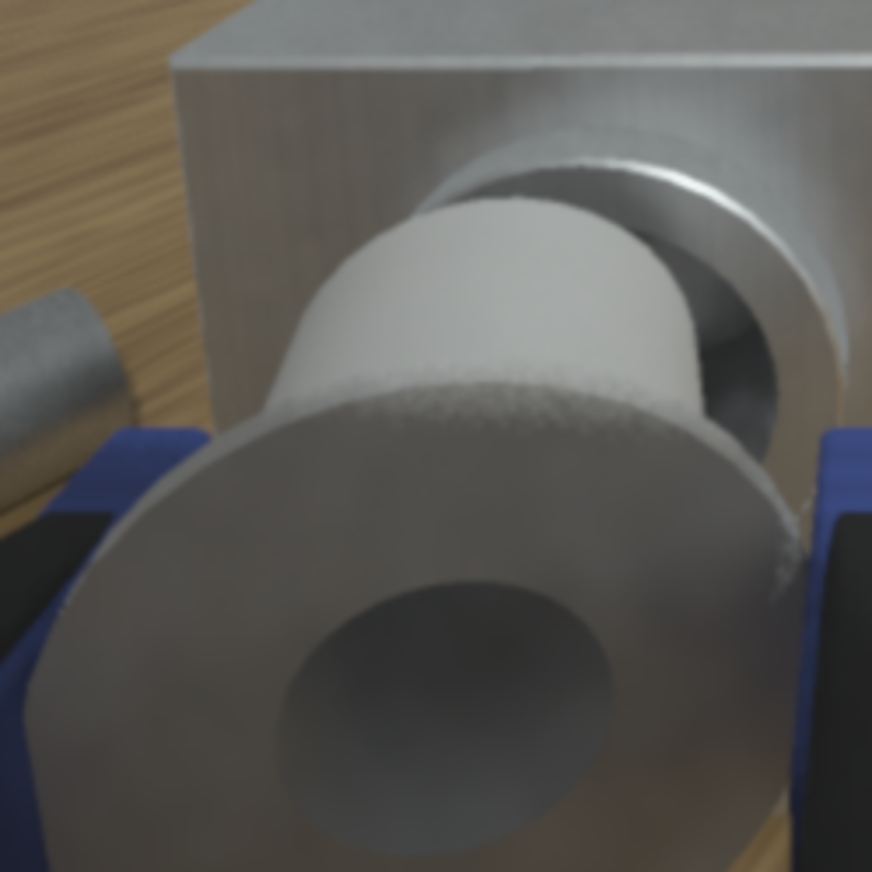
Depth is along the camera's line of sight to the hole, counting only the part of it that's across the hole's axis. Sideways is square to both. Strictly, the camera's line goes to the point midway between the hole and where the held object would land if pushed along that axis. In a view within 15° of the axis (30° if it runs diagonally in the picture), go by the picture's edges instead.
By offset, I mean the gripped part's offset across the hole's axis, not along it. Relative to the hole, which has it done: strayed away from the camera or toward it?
toward

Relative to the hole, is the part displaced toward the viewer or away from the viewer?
Toward the viewer

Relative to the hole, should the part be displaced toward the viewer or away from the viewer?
Away from the viewer

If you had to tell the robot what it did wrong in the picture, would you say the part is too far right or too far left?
I'd say it's too far left.

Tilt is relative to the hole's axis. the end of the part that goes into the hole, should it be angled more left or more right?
right
